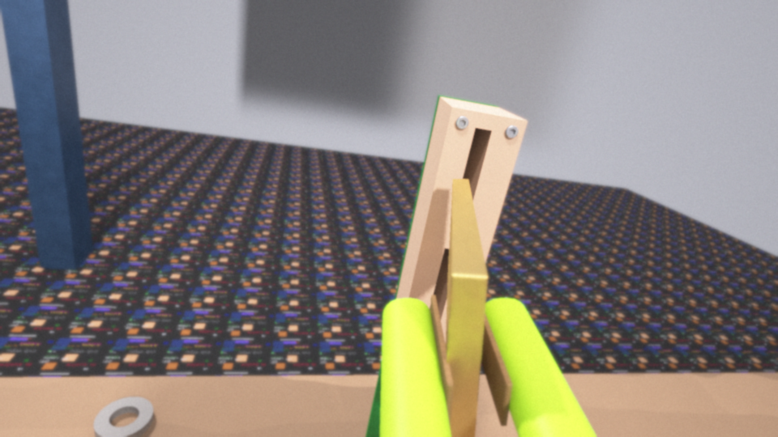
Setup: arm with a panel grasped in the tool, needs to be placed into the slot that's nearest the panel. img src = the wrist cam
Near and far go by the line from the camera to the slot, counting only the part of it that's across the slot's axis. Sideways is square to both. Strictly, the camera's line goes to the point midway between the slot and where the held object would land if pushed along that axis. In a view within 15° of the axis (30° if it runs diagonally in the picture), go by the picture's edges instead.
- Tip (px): (457, 229)
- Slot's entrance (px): (470, 178)
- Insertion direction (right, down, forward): [0.02, -0.36, 0.93]
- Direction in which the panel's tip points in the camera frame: [0.15, -0.27, 0.95]
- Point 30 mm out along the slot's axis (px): (484, 200)
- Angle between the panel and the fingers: 10°
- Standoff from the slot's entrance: 14.7 mm
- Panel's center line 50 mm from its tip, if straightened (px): (480, 290)
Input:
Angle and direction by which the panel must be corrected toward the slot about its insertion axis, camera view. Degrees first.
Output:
10° clockwise
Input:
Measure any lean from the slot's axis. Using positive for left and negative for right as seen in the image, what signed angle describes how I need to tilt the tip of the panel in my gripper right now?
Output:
4°
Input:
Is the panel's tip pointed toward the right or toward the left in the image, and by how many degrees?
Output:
Toward the right, 4°
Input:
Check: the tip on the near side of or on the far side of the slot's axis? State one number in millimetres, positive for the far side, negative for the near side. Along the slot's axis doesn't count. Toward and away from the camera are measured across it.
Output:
13.1
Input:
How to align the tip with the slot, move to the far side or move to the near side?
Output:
Near side
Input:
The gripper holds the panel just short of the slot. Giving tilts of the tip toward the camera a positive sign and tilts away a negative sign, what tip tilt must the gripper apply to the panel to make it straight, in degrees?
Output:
+8°
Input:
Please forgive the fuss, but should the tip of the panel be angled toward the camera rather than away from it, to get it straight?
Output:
Yes
